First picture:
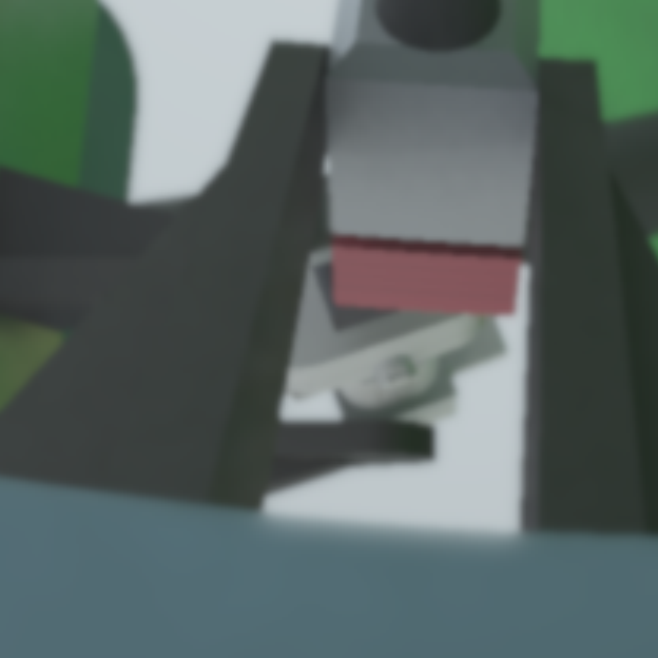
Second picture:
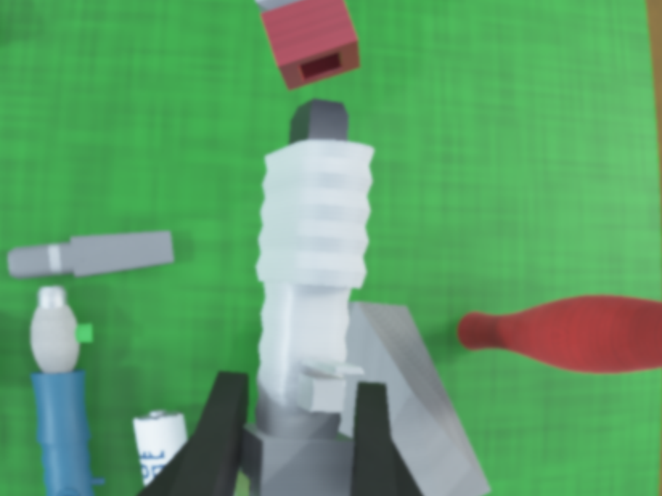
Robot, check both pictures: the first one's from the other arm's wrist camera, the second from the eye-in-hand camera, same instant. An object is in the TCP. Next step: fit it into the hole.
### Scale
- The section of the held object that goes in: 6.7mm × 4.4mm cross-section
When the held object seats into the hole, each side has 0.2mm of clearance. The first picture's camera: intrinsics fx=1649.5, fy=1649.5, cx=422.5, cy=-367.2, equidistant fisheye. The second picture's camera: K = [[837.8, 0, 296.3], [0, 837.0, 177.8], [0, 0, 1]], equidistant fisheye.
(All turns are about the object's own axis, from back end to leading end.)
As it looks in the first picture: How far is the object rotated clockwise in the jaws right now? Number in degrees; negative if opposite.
-22
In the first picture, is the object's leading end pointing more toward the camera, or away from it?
Toward
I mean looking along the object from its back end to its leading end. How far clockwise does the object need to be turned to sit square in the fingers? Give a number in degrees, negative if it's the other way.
-22
